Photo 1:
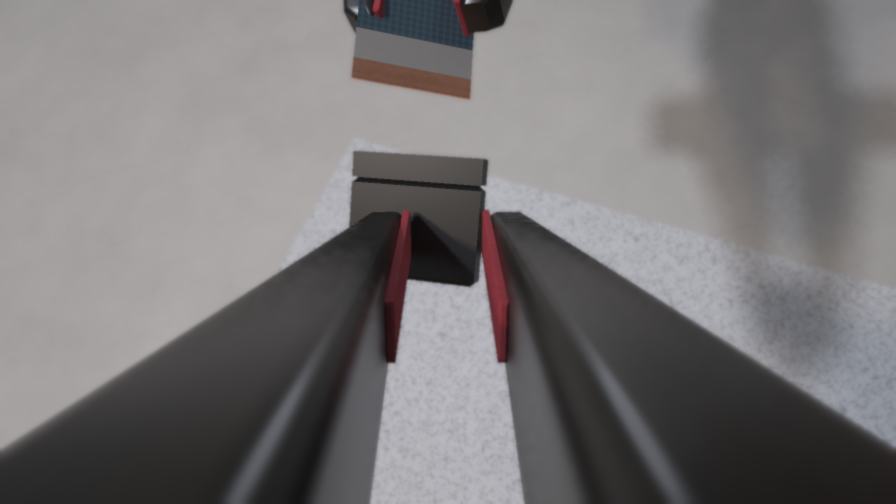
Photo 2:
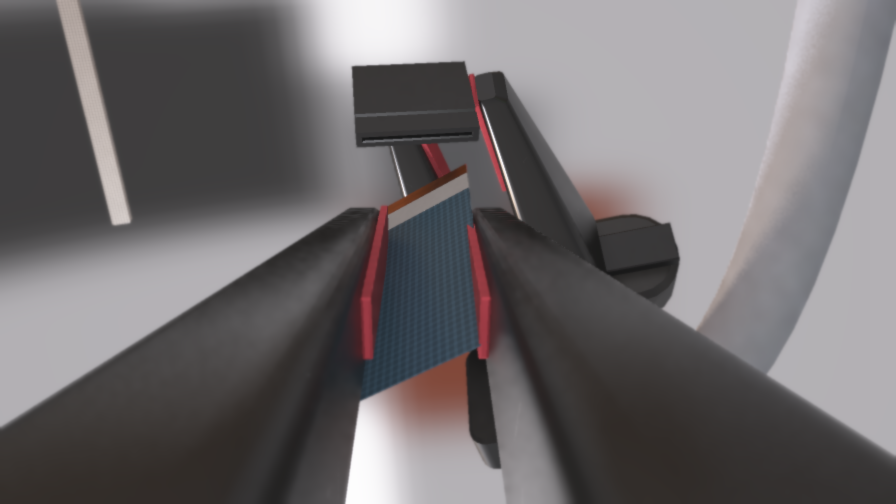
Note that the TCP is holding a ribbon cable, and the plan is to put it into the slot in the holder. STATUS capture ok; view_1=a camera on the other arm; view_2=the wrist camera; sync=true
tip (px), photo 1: [411, 89]
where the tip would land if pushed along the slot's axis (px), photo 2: [412, 151]
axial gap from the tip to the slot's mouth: 11.7 mm
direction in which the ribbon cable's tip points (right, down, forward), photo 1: [-0.06, 0.97, -0.22]
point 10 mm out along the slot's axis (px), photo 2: [422, 170]
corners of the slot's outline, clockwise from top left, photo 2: [363, 138], [471, 132], [471, 136], [363, 141]
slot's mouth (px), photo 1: [420, 154]
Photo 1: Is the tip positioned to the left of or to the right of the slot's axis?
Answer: left
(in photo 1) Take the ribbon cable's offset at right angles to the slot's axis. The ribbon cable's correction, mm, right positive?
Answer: 2.3 mm
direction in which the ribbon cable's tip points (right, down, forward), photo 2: [-0.02, -0.54, 0.84]
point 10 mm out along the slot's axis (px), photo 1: [423, 101]
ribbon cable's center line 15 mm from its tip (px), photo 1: [417, 15]
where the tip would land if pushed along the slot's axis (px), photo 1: [407, 153]
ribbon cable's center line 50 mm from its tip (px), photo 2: [415, 358]
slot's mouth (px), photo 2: [418, 137]
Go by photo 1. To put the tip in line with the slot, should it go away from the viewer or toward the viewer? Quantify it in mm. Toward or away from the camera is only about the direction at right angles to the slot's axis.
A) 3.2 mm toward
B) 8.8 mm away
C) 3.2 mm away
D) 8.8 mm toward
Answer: C
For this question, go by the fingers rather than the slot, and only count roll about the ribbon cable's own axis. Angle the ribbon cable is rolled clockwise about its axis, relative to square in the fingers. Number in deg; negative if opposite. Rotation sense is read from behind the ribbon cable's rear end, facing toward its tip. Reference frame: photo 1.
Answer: -31
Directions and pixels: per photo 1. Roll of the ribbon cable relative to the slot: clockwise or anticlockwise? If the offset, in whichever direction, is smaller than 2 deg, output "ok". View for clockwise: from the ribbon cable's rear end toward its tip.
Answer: anticlockwise
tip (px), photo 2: [418, 190]
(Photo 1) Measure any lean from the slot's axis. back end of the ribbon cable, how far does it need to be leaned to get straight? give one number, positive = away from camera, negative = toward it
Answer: -19°
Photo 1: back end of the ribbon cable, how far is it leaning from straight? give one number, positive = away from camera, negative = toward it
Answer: +19°
